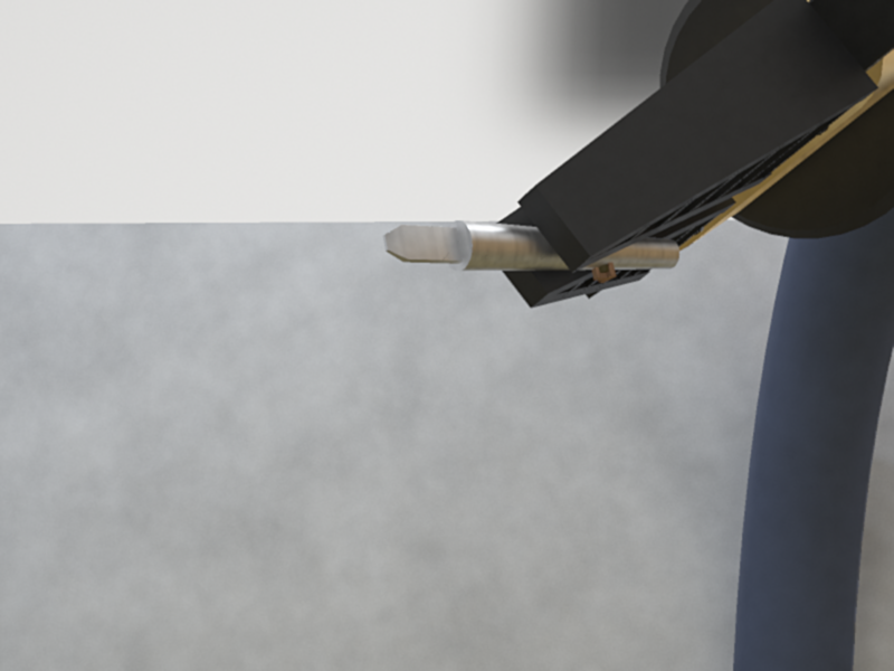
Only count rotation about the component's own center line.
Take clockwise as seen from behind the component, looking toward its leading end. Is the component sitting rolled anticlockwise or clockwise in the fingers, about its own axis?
Anticlockwise

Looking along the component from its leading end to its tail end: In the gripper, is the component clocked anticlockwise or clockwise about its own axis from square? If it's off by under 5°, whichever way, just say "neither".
Clockwise

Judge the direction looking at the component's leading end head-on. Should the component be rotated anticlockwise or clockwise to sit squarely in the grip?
Anticlockwise
